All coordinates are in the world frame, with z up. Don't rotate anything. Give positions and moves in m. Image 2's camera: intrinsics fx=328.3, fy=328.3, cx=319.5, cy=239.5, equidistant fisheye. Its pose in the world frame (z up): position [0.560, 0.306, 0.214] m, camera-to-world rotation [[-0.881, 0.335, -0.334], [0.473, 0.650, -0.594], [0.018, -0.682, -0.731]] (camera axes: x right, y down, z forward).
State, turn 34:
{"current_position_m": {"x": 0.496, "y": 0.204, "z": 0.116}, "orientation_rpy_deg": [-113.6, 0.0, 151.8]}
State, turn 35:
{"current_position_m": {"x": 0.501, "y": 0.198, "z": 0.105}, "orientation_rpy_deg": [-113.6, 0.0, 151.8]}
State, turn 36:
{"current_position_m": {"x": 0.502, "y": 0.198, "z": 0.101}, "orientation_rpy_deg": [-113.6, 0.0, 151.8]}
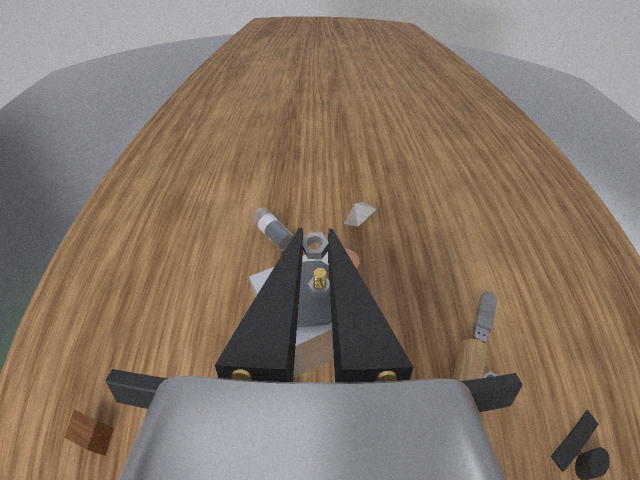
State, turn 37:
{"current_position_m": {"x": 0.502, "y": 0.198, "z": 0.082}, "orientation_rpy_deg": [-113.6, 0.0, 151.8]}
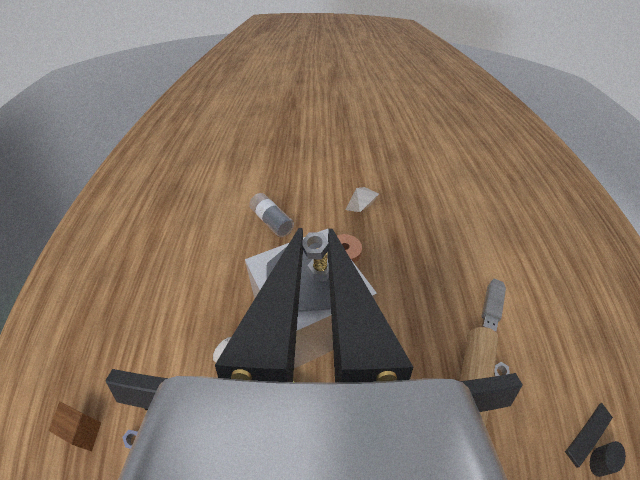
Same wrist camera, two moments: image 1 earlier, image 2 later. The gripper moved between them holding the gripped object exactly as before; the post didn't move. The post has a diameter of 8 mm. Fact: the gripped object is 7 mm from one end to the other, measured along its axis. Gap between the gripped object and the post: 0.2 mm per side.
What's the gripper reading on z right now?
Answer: 0.082
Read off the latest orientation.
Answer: [-113.6, 0.0, 151.8]
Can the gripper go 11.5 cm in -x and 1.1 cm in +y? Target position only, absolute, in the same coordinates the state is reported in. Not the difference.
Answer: {"x": 0.387, "y": 0.209, "z": 0.082}
